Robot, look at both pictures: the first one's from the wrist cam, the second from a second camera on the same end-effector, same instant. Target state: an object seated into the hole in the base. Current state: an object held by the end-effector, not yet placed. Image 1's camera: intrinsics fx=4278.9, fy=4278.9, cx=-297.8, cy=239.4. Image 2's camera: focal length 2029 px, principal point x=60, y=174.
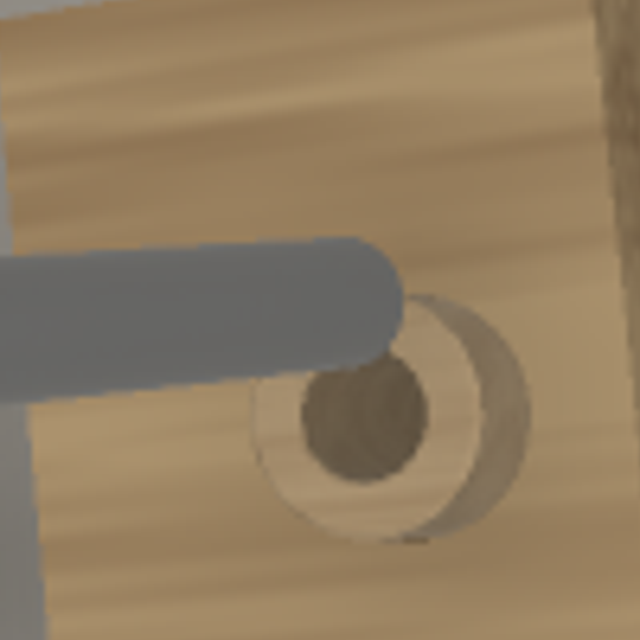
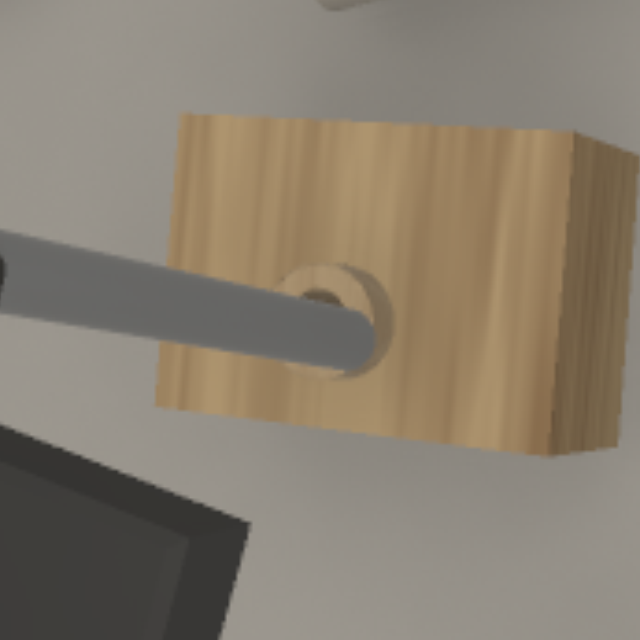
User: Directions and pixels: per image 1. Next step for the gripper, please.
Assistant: Tilt the object's back end 5° toward the top of the picture and 3° to the near side, pivoting on its tip. Move the object 6 mm toward the bottom of the picture and 1 mm to the far side. Then slide it straight in.
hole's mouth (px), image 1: x=361, y=414
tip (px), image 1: x=344, y=302
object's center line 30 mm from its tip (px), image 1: x=62, y=325
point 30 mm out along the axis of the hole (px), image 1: x=118, y=405
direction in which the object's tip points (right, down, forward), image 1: [0.58, -0.03, 0.81]
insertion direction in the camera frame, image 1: [0.53, 0.05, 0.85]
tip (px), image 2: x=346, y=339
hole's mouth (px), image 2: x=316, y=321
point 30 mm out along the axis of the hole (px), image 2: x=207, y=316
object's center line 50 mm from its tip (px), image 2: x=121, y=295
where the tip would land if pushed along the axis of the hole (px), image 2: x=362, y=340
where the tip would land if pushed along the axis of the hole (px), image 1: x=378, y=305
